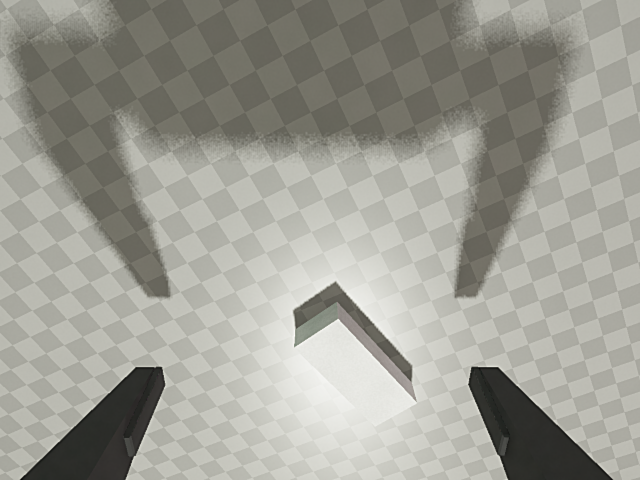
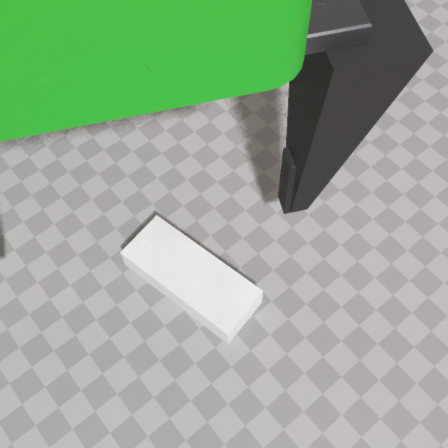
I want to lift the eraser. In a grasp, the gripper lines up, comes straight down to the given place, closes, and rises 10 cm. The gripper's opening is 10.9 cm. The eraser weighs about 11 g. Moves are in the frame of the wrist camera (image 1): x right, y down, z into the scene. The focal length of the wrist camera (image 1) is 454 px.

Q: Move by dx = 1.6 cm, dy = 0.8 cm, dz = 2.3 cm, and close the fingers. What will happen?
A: It's held firmly, and lifts cleanly.

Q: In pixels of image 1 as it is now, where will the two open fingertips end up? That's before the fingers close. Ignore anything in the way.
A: (223, 377) and (490, 377)

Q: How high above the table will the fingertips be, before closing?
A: 0.8 cm

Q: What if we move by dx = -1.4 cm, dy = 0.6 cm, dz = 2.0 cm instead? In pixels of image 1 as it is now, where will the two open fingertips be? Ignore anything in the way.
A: (145, 376) and (417, 375)

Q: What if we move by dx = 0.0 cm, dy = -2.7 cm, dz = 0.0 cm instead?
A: (164, 300) and (469, 300)

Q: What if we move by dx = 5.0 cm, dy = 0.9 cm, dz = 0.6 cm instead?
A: (304, 395) and (597, 395)
